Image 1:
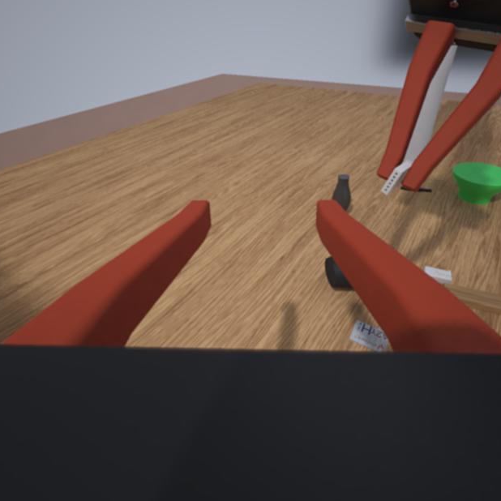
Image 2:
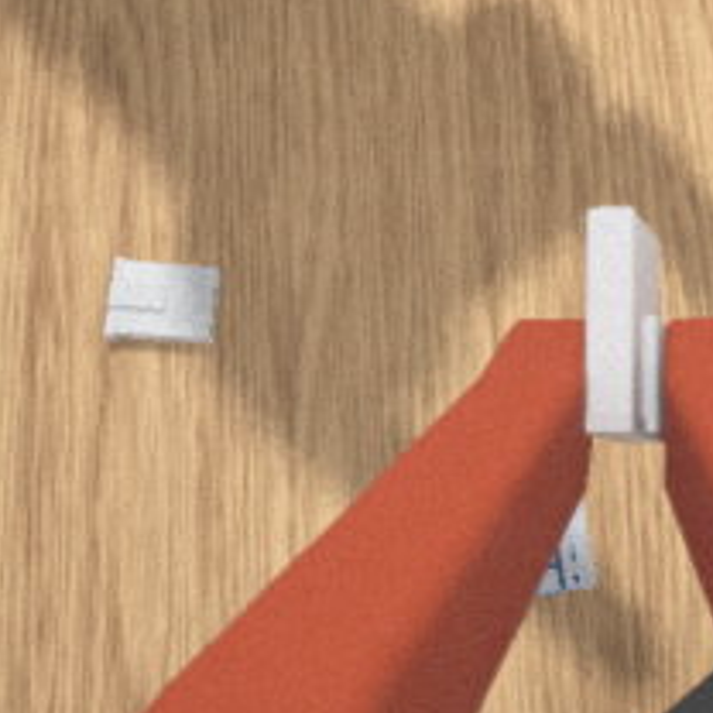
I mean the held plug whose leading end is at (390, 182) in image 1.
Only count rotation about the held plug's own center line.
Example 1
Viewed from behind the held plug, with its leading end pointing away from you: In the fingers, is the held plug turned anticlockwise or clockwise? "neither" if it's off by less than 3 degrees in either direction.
Anticlockwise
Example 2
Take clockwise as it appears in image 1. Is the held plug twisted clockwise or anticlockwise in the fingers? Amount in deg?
Clockwise, 10 degrees
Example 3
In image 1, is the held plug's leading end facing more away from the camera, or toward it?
Toward
